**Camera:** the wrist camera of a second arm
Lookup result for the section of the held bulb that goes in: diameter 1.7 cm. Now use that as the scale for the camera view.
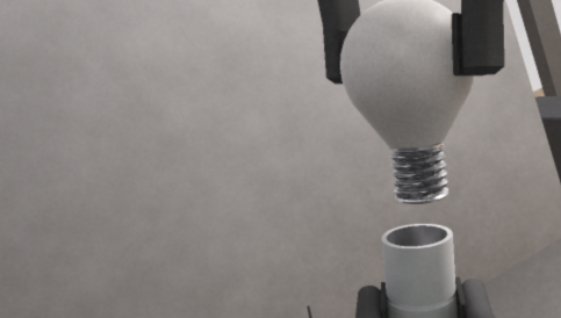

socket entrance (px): (416, 235)
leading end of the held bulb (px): (421, 197)
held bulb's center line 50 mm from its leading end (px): (404, 28)
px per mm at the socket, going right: 3.3
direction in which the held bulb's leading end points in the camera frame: [0.10, 0.97, 0.22]
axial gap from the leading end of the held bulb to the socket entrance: 10.9 mm
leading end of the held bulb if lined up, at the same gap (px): (414, 201)
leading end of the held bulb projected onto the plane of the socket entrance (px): (424, 230)
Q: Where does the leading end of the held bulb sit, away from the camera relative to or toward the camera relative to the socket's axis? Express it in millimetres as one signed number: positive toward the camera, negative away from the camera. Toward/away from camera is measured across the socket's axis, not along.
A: -3.6
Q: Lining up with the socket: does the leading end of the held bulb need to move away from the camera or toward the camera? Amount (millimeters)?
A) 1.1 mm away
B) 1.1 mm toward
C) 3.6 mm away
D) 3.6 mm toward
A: D
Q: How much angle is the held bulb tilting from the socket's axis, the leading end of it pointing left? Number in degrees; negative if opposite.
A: -2
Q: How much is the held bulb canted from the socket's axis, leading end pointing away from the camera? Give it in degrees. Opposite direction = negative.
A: -1
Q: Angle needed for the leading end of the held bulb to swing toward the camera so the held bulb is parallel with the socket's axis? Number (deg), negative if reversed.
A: -1
